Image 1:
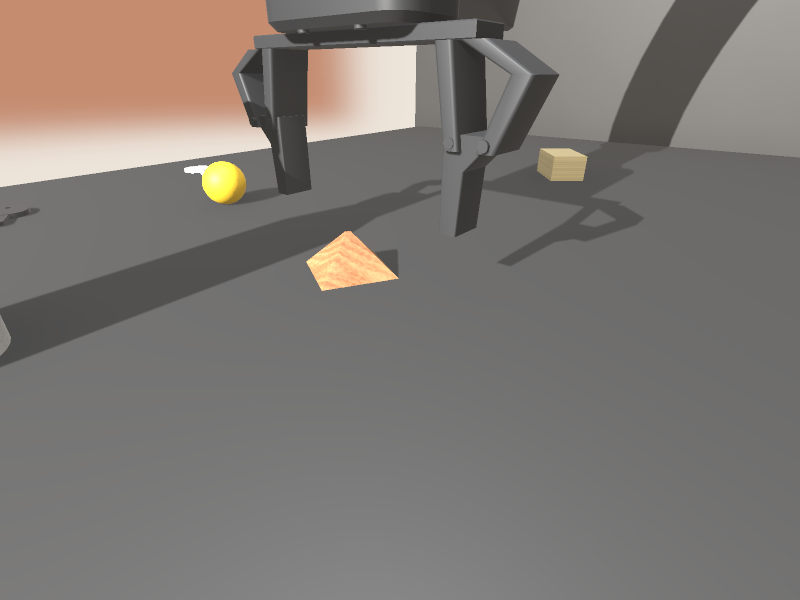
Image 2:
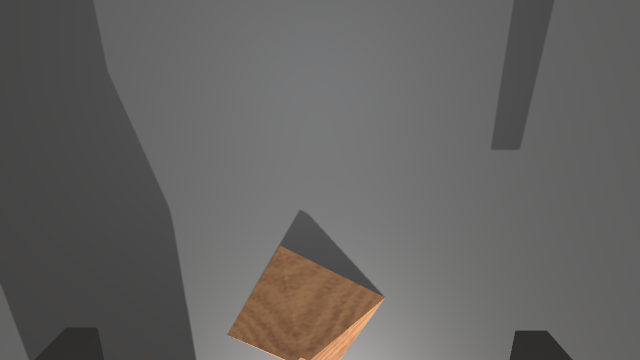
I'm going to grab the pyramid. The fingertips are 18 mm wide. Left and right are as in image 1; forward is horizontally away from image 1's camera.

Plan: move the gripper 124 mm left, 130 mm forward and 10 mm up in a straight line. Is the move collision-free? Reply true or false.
true
